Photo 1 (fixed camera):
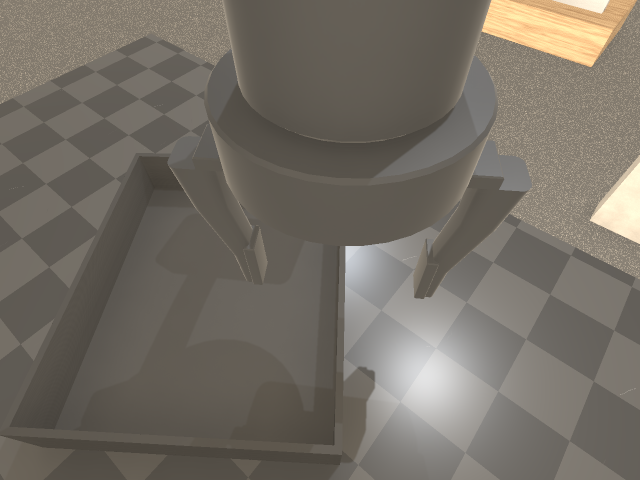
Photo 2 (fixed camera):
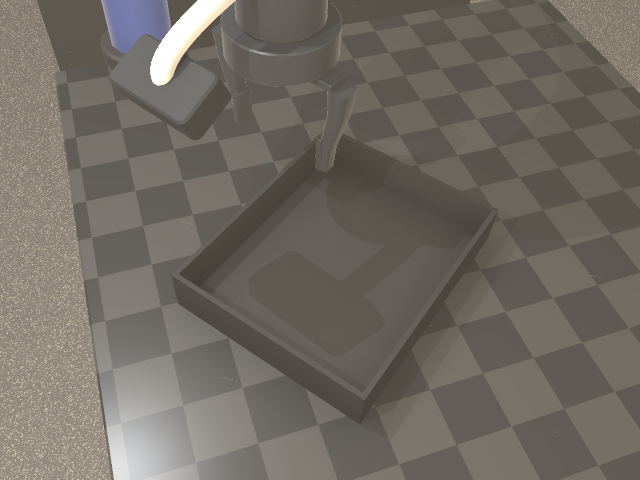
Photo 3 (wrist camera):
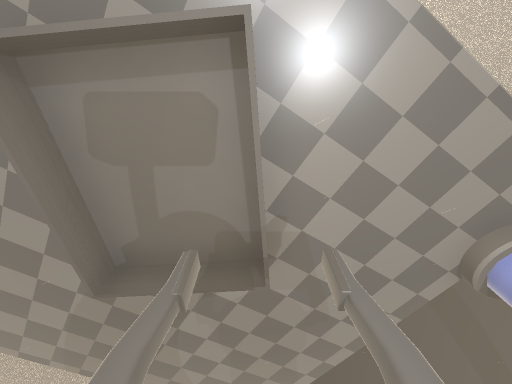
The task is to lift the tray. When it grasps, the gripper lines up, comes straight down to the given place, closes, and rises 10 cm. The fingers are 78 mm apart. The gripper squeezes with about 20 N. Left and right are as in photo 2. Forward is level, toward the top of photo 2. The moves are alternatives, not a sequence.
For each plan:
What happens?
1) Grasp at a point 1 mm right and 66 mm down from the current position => It's held firmly, and lifts cleanly.
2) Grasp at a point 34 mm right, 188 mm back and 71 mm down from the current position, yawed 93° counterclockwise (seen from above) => It's held firmly, and lifts cleanly.
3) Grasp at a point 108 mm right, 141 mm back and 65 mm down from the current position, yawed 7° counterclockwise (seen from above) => It's held firmly, and lifts cleanly.
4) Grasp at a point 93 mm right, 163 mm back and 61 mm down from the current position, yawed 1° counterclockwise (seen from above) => It's held firmly, and lifts cleanly.
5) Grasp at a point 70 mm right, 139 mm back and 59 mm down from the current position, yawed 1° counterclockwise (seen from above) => It's held firmly, and lifts cleanly.
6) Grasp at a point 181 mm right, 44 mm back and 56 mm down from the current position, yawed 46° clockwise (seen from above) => It slips out as the fingers close.
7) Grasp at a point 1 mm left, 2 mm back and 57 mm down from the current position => It's held firmly, and lifts cleanly.
